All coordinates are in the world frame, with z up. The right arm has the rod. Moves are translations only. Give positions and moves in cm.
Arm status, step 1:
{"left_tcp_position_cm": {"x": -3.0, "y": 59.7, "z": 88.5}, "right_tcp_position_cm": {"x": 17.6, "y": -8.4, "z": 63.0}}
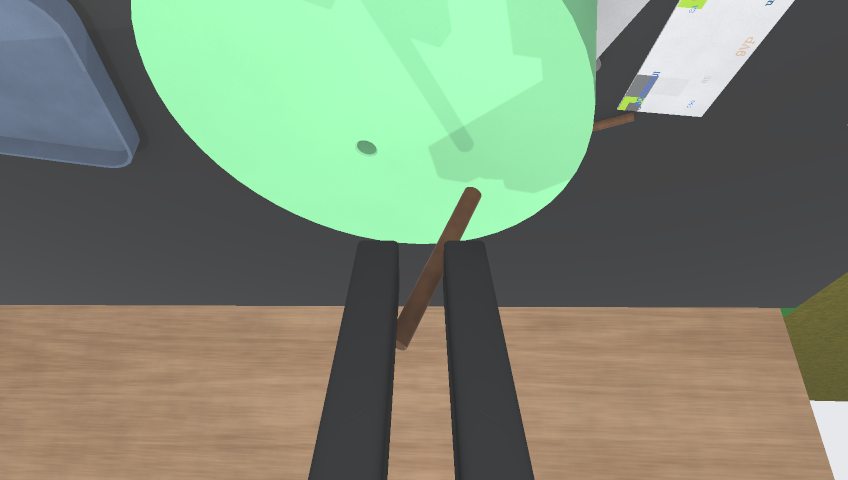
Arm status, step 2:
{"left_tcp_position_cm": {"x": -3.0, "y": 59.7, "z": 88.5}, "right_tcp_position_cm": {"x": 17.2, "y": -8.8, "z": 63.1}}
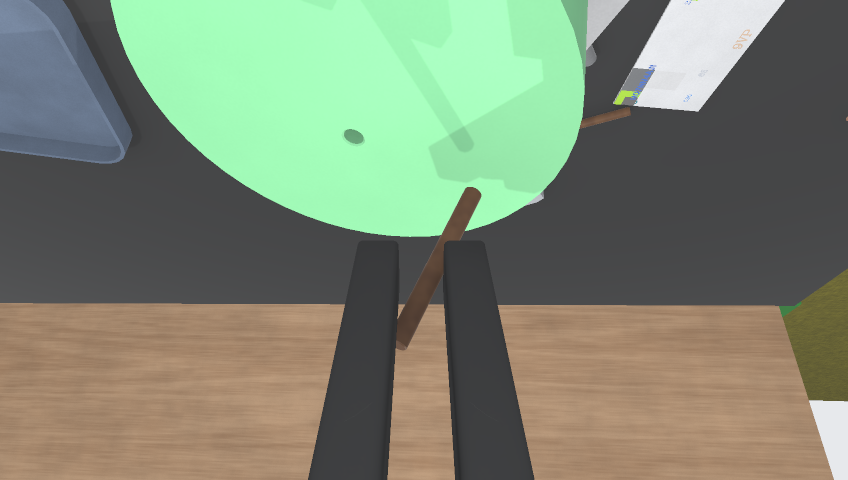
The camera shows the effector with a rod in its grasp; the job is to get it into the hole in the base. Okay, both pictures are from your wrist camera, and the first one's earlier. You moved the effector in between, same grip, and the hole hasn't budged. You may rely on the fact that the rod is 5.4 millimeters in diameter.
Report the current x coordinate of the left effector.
-3.0
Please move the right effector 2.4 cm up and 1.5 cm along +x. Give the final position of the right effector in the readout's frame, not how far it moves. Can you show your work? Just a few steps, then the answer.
Now at {"x": 17.2, "y": -8.8, "z": 63.1}
Move by {"x": 1.5, "y": 0.0, "z": 2.4}
x: 17.2 + 1.5 = 18.7
y: -8.8 + 0.0 = -8.8
z: 63.1 + 2.4 = 65.5
=> {"x": 18.7, "y": -8.8, "z": 65.5}
